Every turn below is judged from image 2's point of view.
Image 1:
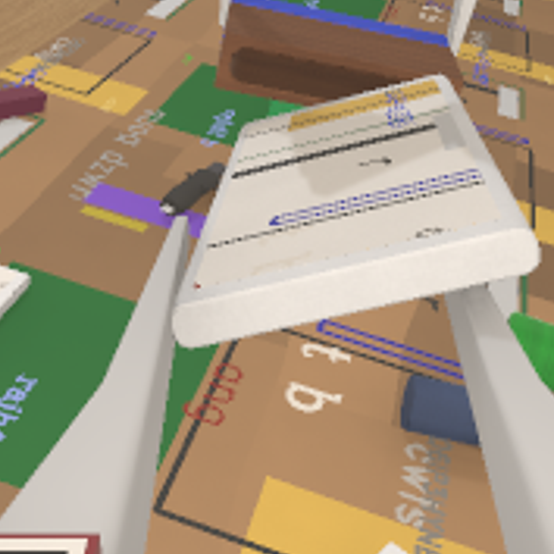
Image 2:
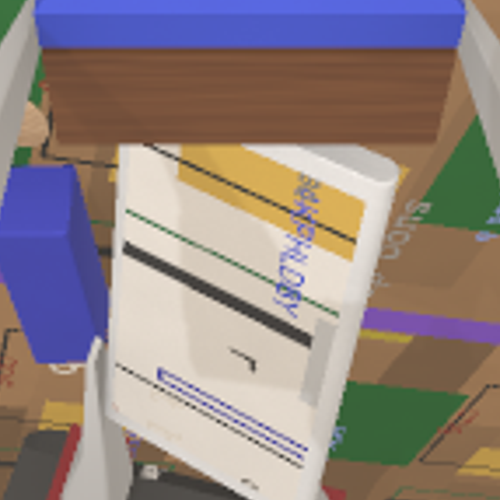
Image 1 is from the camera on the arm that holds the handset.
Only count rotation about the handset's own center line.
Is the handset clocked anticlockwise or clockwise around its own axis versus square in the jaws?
clockwise
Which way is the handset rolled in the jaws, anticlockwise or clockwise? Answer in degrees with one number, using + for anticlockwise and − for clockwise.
-14.7
